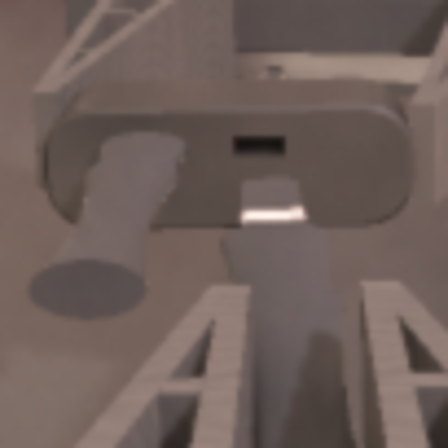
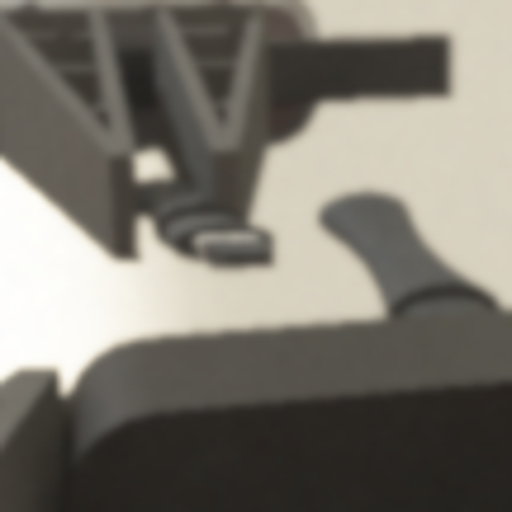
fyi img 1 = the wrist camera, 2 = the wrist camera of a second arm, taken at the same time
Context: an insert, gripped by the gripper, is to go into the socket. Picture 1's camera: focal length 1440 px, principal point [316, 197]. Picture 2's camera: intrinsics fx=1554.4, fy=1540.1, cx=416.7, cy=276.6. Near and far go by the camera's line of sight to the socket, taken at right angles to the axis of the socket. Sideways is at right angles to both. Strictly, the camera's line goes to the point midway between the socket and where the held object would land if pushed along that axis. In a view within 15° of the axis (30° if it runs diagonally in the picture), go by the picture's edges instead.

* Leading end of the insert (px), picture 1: [268, 185]
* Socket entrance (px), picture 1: [259, 146]
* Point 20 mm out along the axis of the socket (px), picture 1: [254, 190]
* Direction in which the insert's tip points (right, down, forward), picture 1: [-0.09, -0.40, 0.91]
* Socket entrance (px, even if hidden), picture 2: [314, 381]
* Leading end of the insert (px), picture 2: [248, 260]
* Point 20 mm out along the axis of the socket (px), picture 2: [277, 307]
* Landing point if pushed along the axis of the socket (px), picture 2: [292, 351]
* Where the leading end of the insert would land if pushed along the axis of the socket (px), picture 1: [271, 125]
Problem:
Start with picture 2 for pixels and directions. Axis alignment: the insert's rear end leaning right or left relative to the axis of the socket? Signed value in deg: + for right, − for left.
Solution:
-7
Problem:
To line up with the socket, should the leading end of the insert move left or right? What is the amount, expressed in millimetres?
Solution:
0.5 mm right
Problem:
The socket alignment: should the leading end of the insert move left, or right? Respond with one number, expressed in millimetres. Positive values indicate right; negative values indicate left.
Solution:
0.5
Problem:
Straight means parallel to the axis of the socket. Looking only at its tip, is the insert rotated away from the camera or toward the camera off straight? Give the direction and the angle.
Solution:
Toward the camera, 6°
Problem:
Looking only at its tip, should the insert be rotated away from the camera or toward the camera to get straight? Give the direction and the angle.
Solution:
Away from the camera, 6°
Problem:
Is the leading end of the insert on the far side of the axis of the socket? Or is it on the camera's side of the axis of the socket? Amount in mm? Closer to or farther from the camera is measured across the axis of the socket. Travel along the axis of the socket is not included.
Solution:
3.1 mm to the camera's side
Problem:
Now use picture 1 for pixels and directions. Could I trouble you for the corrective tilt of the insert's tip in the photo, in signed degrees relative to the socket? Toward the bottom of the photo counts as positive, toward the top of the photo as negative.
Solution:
+8°
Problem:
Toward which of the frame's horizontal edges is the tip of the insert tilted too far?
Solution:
Toward the top edge
